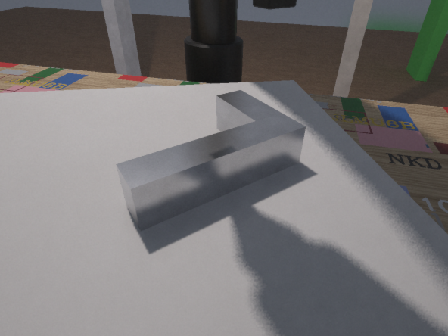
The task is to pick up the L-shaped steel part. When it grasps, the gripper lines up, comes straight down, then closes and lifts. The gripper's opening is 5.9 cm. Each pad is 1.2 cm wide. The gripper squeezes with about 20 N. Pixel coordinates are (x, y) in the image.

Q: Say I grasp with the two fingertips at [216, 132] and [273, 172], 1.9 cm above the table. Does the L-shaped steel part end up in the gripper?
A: Yes.
